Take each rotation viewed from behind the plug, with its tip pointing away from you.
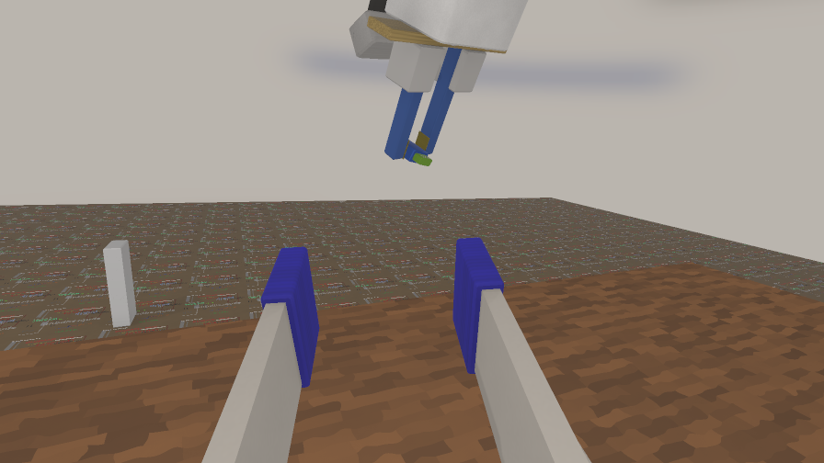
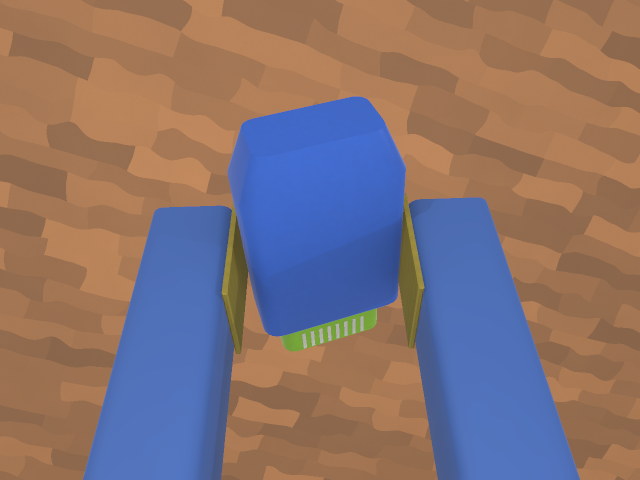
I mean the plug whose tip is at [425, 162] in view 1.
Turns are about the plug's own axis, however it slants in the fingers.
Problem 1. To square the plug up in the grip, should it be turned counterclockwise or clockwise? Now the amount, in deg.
17° clockwise
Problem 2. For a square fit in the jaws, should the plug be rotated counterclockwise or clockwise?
clockwise
